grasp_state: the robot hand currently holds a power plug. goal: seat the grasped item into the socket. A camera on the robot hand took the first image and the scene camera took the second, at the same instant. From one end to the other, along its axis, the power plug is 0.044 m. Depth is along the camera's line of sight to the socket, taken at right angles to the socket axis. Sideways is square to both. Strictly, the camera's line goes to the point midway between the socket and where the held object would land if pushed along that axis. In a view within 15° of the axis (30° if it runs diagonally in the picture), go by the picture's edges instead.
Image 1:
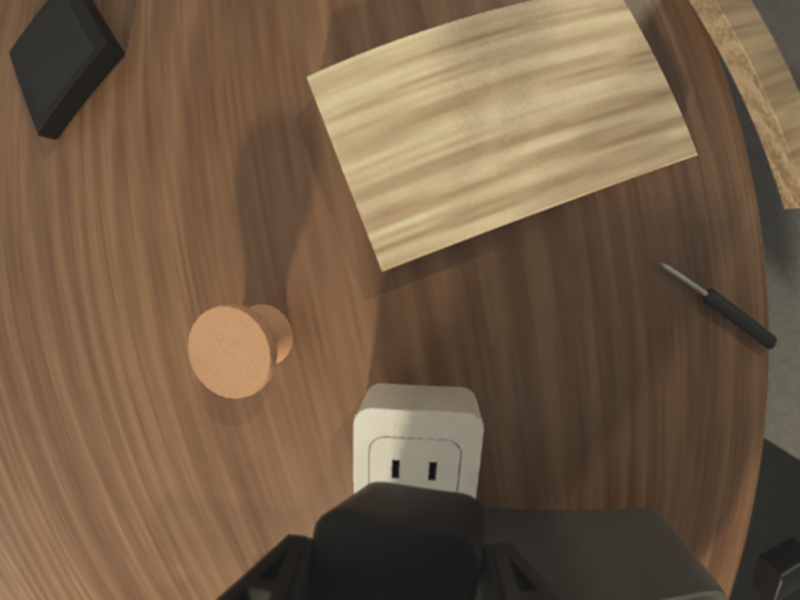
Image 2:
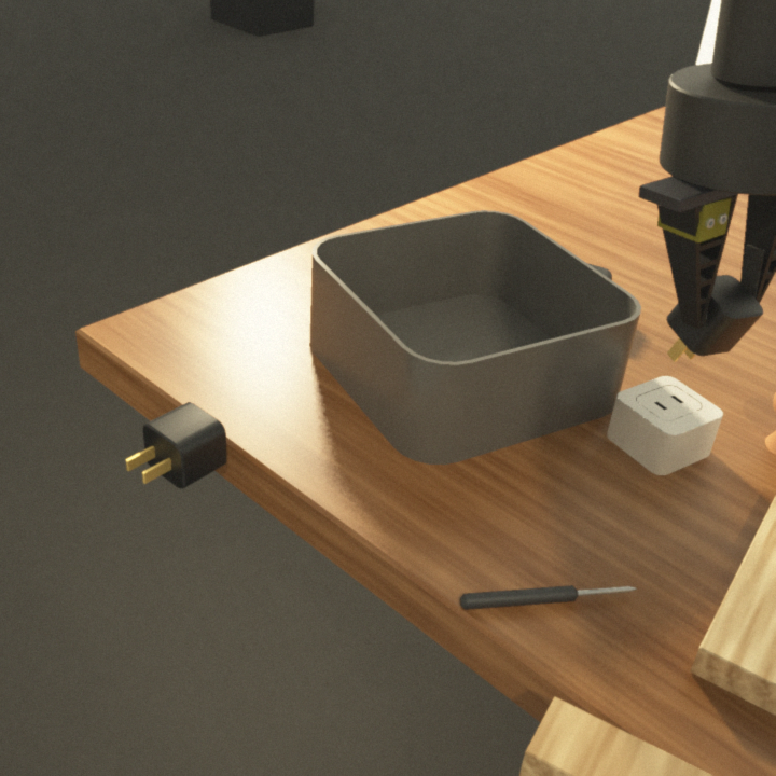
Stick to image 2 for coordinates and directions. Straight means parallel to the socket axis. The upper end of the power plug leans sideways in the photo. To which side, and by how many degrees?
Right, 20°

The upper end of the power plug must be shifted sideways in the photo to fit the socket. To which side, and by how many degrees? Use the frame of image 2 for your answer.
Left, 20°

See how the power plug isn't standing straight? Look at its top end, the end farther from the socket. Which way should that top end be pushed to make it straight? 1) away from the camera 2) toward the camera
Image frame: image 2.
1

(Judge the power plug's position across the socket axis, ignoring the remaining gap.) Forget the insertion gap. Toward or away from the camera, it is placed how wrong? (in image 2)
Too much toward the camera

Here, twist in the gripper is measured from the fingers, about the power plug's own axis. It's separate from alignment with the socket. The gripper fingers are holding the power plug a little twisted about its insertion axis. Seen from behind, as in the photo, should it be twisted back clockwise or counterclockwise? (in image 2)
Counterclockwise

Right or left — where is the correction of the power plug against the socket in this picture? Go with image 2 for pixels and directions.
Right

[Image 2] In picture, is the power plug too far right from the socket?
No
